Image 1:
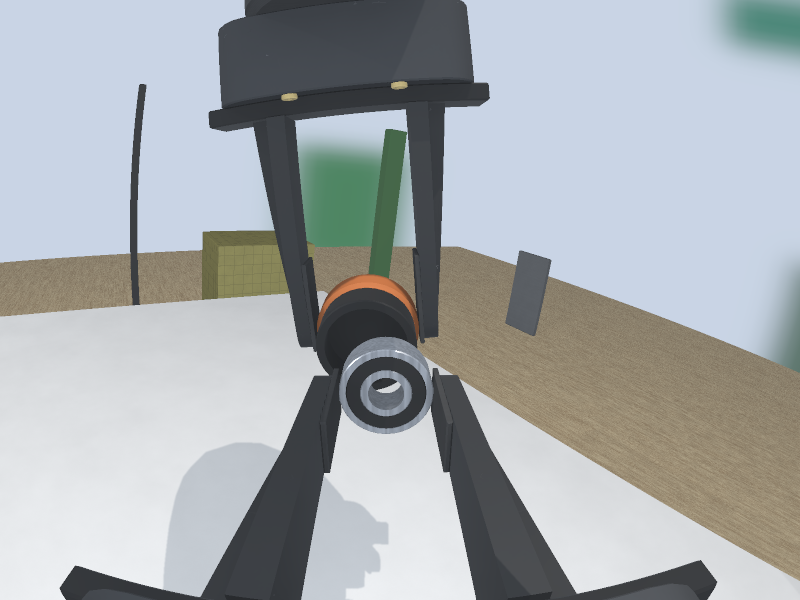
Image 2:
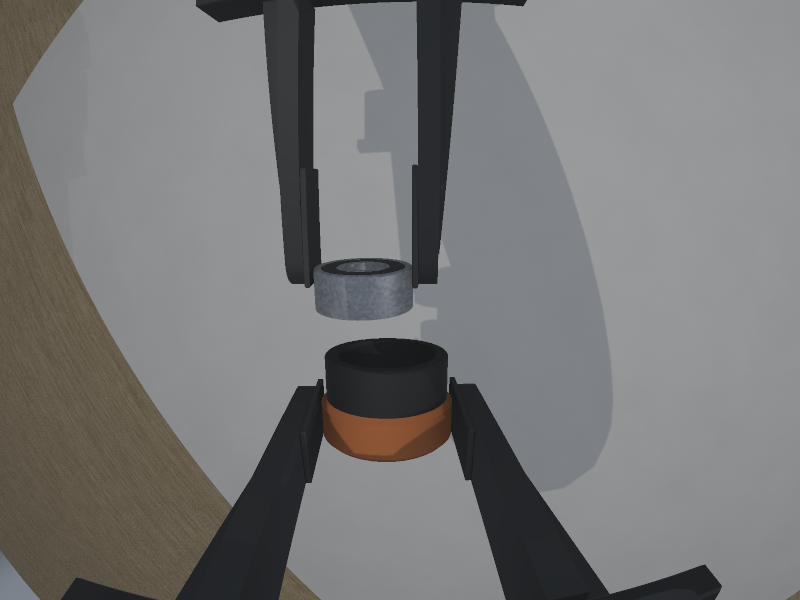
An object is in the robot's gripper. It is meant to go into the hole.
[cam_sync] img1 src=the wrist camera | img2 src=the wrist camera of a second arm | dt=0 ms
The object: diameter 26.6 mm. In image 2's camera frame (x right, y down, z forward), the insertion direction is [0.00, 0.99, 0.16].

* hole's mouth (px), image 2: (386, 352)
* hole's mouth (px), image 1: (366, 348)
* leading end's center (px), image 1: (386, 378)
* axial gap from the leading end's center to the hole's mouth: 12.1 mm
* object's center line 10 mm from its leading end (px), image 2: (363, 269)
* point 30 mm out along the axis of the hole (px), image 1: (361, 399)
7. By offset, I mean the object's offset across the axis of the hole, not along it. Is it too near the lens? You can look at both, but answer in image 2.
No
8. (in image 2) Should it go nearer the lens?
Yes
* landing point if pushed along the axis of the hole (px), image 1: (385, 359)
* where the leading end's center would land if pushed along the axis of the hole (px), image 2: (364, 348)
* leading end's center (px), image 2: (364, 305)
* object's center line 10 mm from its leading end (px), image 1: (386, 392)
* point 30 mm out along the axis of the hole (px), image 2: (385, 239)
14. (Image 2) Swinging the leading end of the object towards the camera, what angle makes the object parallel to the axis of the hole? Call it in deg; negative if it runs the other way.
7
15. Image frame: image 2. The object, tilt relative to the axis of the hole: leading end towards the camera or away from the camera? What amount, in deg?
7 degrees away
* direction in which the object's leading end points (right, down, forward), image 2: [0.01, 0.96, 0.27]
